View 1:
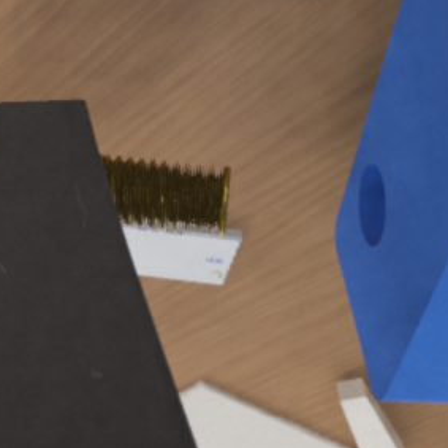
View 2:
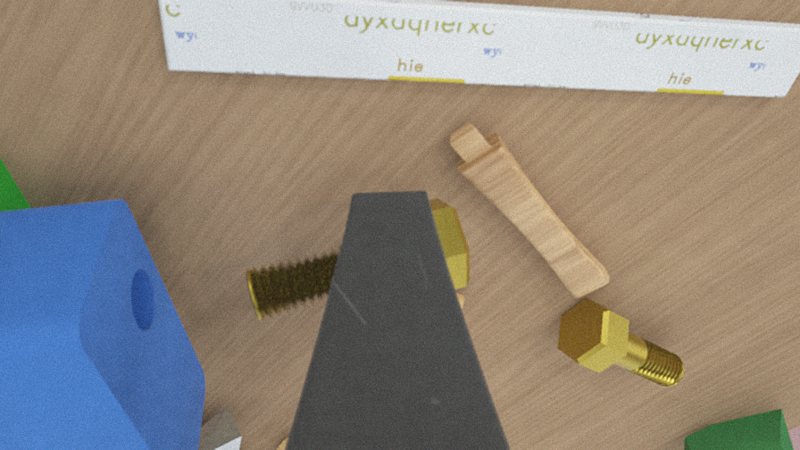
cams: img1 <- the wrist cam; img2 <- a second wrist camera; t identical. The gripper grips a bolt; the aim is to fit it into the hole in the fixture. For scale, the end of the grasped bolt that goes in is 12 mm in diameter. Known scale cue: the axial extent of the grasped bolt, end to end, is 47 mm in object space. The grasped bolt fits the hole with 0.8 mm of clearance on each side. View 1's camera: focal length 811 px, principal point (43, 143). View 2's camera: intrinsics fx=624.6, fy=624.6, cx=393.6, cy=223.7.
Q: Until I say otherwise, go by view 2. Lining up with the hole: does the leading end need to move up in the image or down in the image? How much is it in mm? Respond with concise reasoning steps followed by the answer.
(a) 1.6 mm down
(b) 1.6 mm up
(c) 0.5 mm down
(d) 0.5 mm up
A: Leading end at (252, 295), hole at (143, 299)
Gap along the axis ≈ 23.3 mm
Pushed straight in, it lands at (144, 307)
Its miss has a component of 7.5 px down in the image
Scale that way ≈ 4.65 px/mm
Offset = 7.5 / 4.65 = 1.6 mm
Final answer: b

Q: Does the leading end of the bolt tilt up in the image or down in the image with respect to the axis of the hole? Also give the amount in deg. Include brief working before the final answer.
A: Leading end at (252, 295)
30 mm back along its center line: (384, 259)
If it were straight, that would be at (389, 279)
The difference has a component of 20.7 px up in the image
At about 4.51 px/mm, that's 20.7 / 4.51 = 4.6 mm
Its rear end leans asin(4.6 / 30) = 9° that way, so its leading end points down in the image
Final answer: Down, 9°

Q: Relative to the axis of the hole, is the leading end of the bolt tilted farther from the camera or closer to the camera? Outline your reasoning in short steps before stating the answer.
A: If it were straight, the bolt would be seen about 79° from end-on
It's seen about 84° from end-on
Its rear end leans 84 - 79 = 5° farther from the camera, so its leading end points closer to the camera
Final answer: Closer

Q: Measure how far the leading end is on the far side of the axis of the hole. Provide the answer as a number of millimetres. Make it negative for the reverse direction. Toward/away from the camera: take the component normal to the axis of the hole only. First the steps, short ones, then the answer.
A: View 2: leading end at (252, 295), hole at (143, 299)
View 1: leading end at (228, 201), hole at (371, 204)
Let g be the gap along the axis, d the offset away from view 2's camera, and s the offset downward in view 2
s ≈ 1.6 mm
In view 2 it looks 22.1 mm out along the axis: 0.94 g + 0.34 d = 22.1
In view 1 it looks -0.3 mm across the axis (down is positive): -1.0 d + 0.1 s = -0.3
Solving: g = 23.3 mm, d = 0.5 mm
Final answer: 0.5

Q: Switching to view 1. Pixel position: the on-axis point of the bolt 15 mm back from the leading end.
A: (136, 192)

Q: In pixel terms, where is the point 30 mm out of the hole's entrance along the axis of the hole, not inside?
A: (185, 202)

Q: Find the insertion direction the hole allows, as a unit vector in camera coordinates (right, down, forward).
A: [1.00, 0.01, -0.08]

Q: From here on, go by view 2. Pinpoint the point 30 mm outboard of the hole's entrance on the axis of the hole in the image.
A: (282, 284)

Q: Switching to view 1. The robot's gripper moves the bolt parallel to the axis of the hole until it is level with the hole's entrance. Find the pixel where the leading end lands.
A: (374, 203)

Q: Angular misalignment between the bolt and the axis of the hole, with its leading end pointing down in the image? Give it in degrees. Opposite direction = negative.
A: 5

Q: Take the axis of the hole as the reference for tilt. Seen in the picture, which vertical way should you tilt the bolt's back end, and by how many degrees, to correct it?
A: Down, 5°
